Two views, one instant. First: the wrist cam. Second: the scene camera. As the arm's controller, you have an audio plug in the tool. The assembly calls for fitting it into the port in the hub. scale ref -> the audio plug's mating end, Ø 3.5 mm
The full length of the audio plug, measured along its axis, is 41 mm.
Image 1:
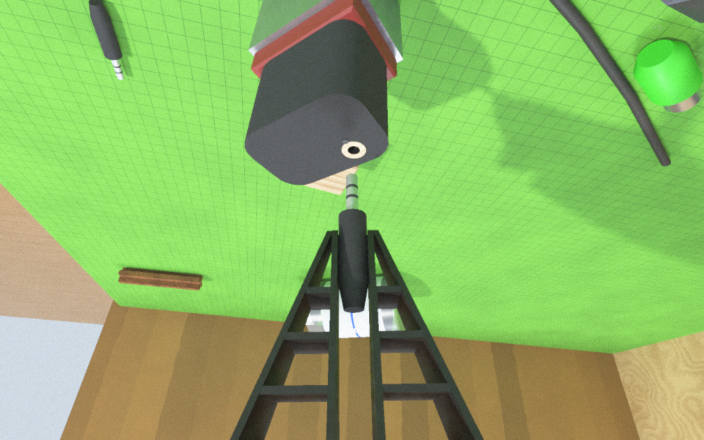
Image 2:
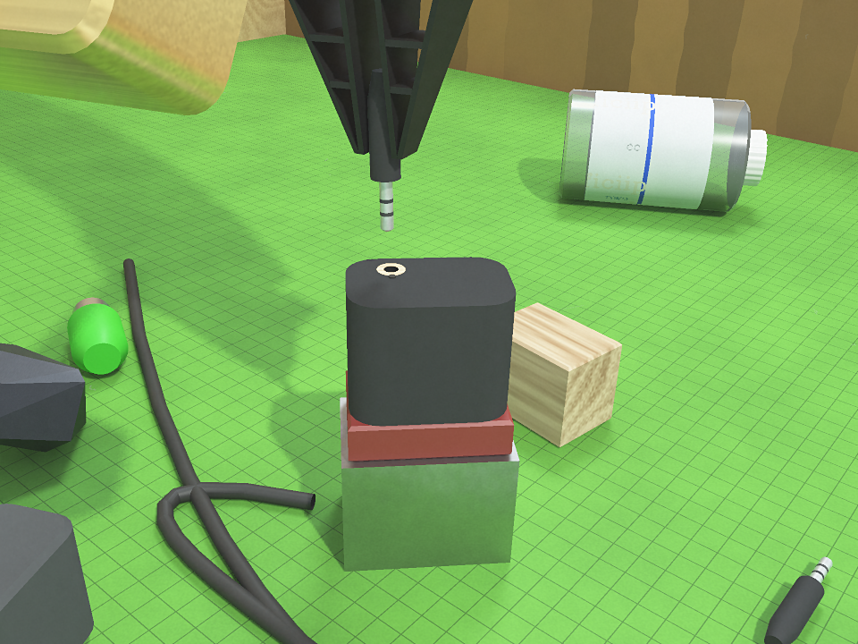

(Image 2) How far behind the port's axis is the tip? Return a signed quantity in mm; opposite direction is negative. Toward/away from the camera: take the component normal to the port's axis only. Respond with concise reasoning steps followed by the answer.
Image 2: tip at (387, 229), port at (391, 269)
Image 1: tip at (351, 175), port at (353, 150)
Let g be the gap along the axis, d the offset away from image 2's camera, and s the offset to the right in image 2
s ≈ -1.1 mm
In image 2 it looks 10.3 mm out along the axis: 0.91 g + 0.42 d = 10.3
In image 1 it looks -0.3 mm across the axis (right is positive): 0.51 d - 0.86 s = -0.3
Solving: g = 12.4 mm, d = -2.4 mm
=> -2.4
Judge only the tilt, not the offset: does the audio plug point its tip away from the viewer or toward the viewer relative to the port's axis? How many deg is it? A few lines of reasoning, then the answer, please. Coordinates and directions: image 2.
Tip at (387, 229)
30 mm back along its center line: (383, 114)
If it were straight, that would be at (387, 115)
The difference has a component of 1.4 px away from the viewer
At about 1.1 px/mm, that's 1.4 / 1.1 = 1.3 mm
Its rear end leans asin(1.3 / 30) = 2° that way, so its tip points toward the viewer
=> Toward, 2°
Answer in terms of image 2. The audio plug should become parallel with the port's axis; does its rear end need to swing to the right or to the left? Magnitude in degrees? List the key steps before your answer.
Tip at (387, 229)
30 mm back along its center line: (383, 114)
If it were straight, that would be at (387, 115)
The difference has a component of 3.7 px to the left
At about 4.08 px/mm, that's 3.7 / 4.08 = 0.9 mm
Its rear end leans asin(0.9 / 30) = 2° that way, so its tip points to the right
=> Right, 2°
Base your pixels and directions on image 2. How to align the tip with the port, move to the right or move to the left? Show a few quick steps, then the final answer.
Tip at (387, 229), port at (391, 269)
Gap along the axis ≈ 12.4 mm
Pushed straight in, it lands at (387, 273)
Its miss has a component of 3.9 px to the left
Scale that way ≈ 3.72 px/mm
Offset = 3.9 / 3.72 = 1.0 mm
=> Right
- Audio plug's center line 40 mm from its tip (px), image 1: (353, 307)
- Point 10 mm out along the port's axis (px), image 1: (352, 174)
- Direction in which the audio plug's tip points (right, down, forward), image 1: [-0.01, -0.86, 0.50]
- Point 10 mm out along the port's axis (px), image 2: (391, 235)
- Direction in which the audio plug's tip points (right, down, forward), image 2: [0.01, 0.90, 0.44]
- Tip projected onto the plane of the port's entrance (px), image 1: (353, 144)
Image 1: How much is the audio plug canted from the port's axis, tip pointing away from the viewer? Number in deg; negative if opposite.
-1
